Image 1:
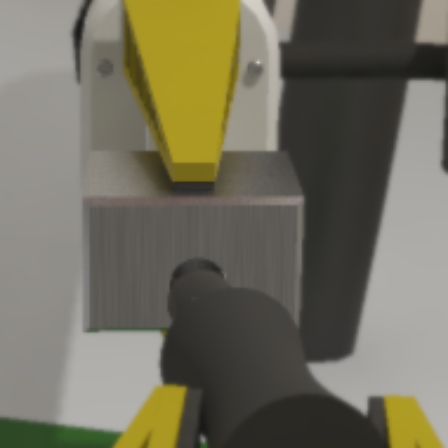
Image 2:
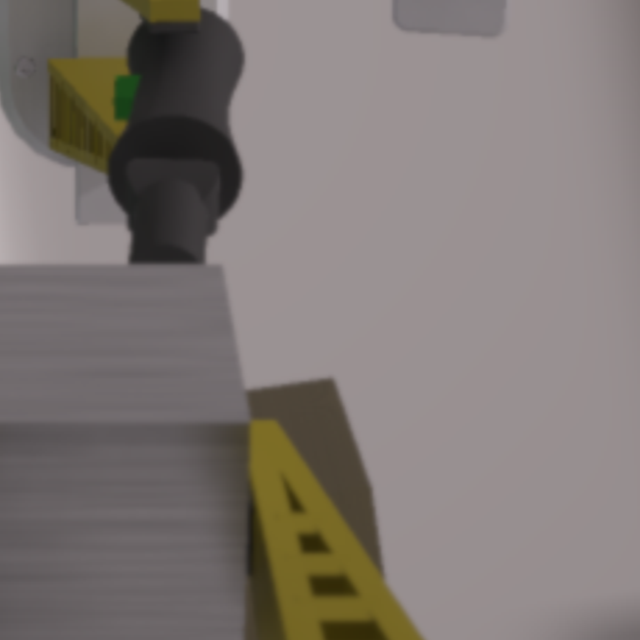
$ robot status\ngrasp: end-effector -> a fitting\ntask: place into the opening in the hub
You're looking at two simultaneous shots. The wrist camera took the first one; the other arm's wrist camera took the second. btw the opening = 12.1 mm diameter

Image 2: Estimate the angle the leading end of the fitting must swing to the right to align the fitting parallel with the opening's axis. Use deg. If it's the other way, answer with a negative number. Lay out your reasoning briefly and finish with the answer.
Leading end at [165, 276]
50 mm back along its center line: [179, 117]
If it were straight, that would be at [153, 149]
The difference has a component of 27.3 px to the right
At about 5.56 px/mm, that's 27.3 / 5.56 = 4.9 mm
Its tail end leans asin(4.9 / 50) = 6° that way, so its leading end points to the left
So: +6
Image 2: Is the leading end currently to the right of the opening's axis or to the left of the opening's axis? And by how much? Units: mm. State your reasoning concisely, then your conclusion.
Leading end at [165, 276], opening at [57, 424]
Gap along the axis ≈ 43.2 mm
Pushed straight in, it lands at [181, 436]
Its miss has a component of 124.0 px to the right
Scale that way ≈ 8.16 px/mm
Offset = 124.0 / 8.16 = 15.2 mm
So: Right, 15.2 mm
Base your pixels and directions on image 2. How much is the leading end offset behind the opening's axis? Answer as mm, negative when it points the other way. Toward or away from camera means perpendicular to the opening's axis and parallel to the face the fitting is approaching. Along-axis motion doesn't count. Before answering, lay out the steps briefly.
Image 2: leading end at [165, 276], opening at [57, 424]
Image 1: leading end at [199, 300], opening at [197, 286]
Let g be the gap along the axis, d the offset away from image 2's camera, and s the offset to the right in image 2
s ≈ 15.2 mm
In image 2 it looks 22.1 mm out along the axis: 0.53 g - 0.85 d + 0.06 s = 22.1
In image 1 it looks 0.0 mm across the axis (right is positive): -0.99 d + 0.14 s = 0.0
Solving: g = 43.4 mm, d = 2.1 mm
So: +2.1
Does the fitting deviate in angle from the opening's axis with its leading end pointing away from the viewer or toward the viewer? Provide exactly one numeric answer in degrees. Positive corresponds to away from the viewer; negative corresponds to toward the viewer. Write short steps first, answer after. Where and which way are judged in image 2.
Leading end at [165, 276]
50 mm back along its center line: [179, 117]
If it were straight, that would be at [153, 149]
The difference has a component of 33.0 px toward the viewer
At about 5.18 px/mm, that's 33.0 / 5.18 = 6.4 mm
Its tail end leans asin(6.4 / 50) = 7° that way, so its leading end points away from the viewer
So: +7
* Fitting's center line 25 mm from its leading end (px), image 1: [226, 348]
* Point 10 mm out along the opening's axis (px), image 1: [199, 305]
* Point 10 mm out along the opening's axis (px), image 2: [58, 382]
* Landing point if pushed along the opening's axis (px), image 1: [191, 218]
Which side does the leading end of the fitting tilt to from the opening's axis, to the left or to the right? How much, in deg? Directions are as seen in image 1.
Left, 8°
